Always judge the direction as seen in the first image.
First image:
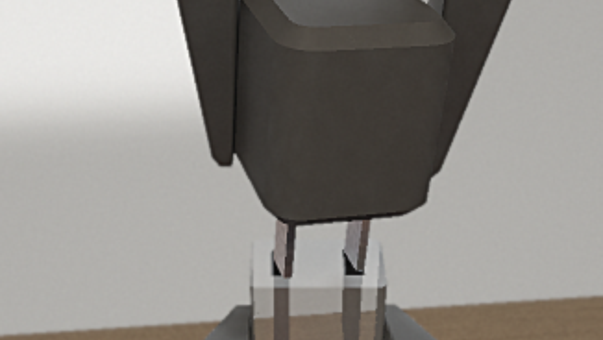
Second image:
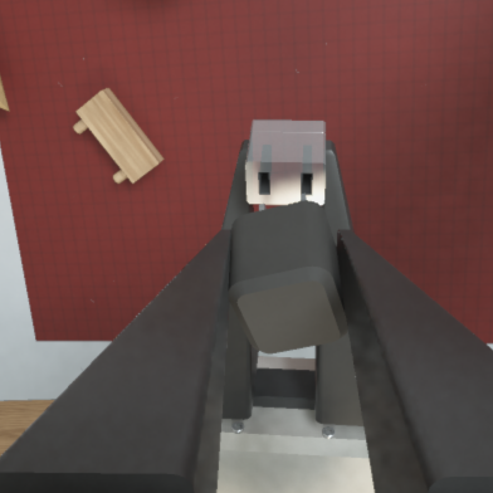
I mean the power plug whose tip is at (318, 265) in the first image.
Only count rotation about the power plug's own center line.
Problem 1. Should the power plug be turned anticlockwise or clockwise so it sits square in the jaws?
Clockwise
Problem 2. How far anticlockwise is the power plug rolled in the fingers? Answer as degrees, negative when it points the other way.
16.9
